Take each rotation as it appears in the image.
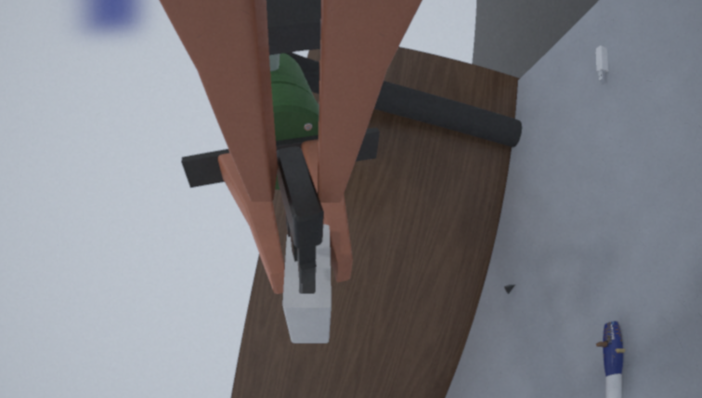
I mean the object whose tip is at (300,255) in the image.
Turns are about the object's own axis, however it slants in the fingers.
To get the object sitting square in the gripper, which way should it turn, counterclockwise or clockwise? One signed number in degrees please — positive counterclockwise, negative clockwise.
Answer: -15
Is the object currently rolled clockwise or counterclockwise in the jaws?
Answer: Counterclockwise
